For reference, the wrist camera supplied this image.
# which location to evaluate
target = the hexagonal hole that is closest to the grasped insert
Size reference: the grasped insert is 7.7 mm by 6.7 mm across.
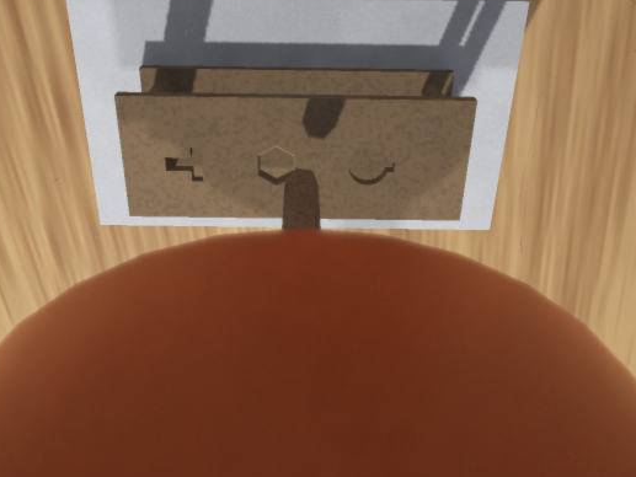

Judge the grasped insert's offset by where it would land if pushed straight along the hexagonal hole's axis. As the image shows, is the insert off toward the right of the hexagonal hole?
Yes
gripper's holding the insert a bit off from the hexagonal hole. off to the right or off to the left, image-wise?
to the right
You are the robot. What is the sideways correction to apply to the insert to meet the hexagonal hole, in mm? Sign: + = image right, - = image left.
-6.0 mm
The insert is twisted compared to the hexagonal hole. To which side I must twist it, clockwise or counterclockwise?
Clockwise
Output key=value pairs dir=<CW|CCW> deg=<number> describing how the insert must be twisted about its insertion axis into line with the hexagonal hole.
dir=CW deg=20
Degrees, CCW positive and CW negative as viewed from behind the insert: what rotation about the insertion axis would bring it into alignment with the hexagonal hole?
-20°
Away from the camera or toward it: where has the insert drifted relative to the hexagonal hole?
Away from it
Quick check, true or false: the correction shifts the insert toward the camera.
True
